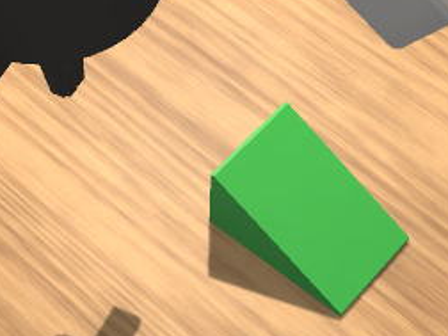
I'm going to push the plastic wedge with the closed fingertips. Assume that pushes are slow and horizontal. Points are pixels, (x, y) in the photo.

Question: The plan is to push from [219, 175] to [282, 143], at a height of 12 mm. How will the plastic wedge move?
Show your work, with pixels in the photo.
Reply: In the photo, it goes mostly right.
The center of mass is at [291, 202].
The push's line passes above the center of mass.
Pushing right, above the center of mass, turns it clockwise.
Answer: It slides, and turns clockwise by about 10° (seen from above).
